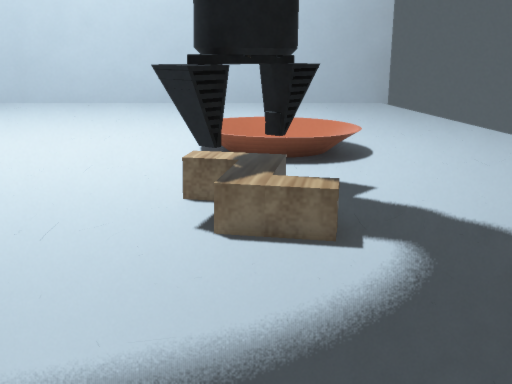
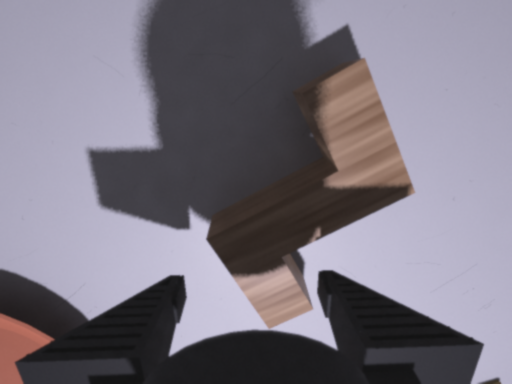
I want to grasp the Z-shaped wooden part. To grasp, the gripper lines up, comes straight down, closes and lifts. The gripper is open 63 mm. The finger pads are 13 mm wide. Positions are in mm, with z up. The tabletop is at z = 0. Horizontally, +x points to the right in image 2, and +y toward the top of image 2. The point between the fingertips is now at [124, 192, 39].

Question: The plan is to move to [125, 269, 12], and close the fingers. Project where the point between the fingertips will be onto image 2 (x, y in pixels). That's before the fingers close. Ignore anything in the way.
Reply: [253, 114]

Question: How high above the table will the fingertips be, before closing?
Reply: 12 mm

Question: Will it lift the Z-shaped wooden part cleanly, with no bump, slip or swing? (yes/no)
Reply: no
